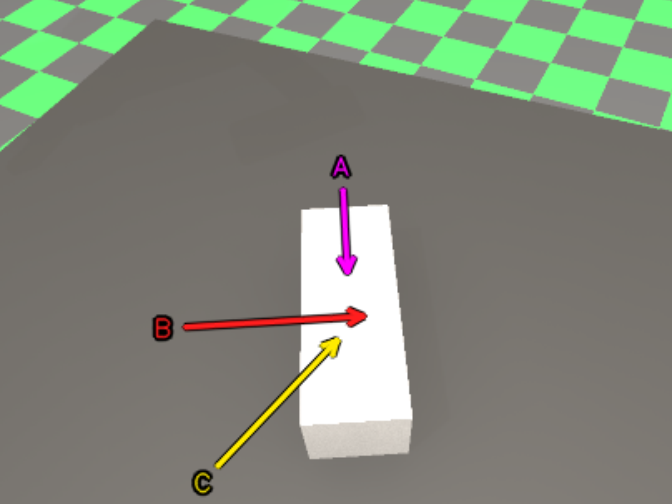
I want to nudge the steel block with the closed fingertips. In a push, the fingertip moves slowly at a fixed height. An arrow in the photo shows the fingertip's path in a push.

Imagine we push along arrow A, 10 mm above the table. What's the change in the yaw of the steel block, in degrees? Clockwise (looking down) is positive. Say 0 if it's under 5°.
0
